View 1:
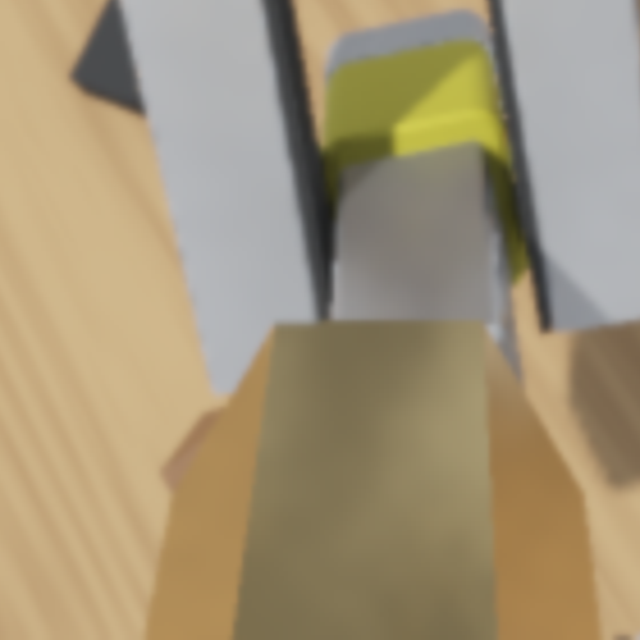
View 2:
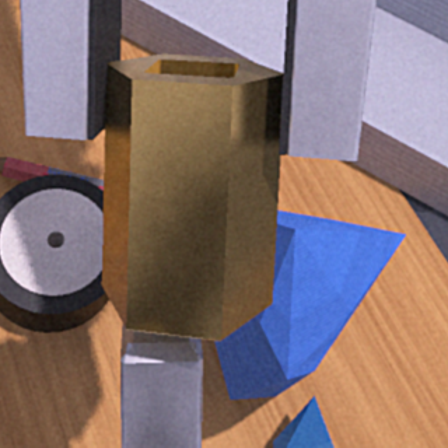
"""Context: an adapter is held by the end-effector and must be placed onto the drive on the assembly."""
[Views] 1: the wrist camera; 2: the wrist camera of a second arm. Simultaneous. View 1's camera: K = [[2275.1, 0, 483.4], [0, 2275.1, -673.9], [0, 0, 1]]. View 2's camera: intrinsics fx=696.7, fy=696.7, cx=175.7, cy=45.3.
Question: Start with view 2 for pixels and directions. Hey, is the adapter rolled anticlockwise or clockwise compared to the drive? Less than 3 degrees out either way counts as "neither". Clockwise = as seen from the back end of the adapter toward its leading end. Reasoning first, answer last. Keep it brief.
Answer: Across its leading end, its midline runs from (106, 287) to (266, 305)
Matched to the drive, that would run from (104, 295) to (265, 297)
So it's rolled about 11° clockwise
Answer: clockwise
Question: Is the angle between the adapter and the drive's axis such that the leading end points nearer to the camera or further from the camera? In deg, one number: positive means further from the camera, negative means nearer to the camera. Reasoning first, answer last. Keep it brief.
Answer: If it were straight, the adapter would be seen about 59° from end-on
It's seen about 62° from end-on
Its back end leans 62 - 59 = 3° further from the camera, so its leading end points nearer to the camera
Answer: -3
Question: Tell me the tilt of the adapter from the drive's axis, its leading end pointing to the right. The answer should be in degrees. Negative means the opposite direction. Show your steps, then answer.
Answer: Leading end at (185, 296)
30 mm back along its center line: (192, 111)
If it were straight, that would be at (187, 114)
The difference has a component of 5.4 px to the right
At about 6.6 px/mm, that's 5.4 / 6.6 = 0.8 mm
Its back end leans asin(0.8 / 30) = 2° that way, so its leading end points to the left
Answer: -2
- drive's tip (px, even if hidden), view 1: (434, 443)
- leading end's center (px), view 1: (378, 492)
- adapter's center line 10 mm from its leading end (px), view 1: (375, 583)
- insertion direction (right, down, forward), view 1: [-0.04, 0.01, 1.00]
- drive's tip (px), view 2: (161, 325)
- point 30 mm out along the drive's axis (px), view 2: (161, 147)
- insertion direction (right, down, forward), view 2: [-0.01, 0.98, 0.20]
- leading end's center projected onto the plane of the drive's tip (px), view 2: (185, 326)
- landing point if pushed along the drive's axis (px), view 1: (378, 454)
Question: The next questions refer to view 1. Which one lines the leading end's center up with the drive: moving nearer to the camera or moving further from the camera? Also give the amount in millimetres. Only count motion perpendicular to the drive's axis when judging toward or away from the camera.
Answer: 0.5 mm nearer
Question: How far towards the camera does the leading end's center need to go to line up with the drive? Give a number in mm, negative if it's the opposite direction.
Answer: 0.5
